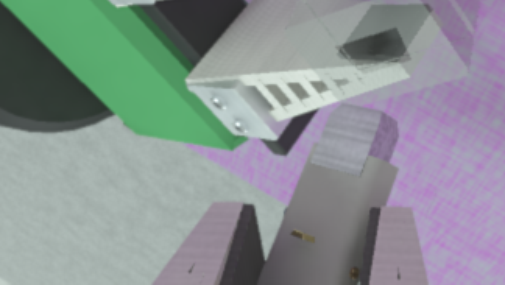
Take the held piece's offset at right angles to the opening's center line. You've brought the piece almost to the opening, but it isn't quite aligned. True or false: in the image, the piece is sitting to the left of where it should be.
False

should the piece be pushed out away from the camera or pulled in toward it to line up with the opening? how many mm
pushed out away from the camera, 1.5 mm

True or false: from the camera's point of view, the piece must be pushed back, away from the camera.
True

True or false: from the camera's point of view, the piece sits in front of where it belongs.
True

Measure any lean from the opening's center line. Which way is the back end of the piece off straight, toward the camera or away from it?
Away from the camera, by 31°.

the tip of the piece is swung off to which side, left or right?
right

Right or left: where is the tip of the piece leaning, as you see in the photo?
right

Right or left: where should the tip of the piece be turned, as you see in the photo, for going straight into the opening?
left
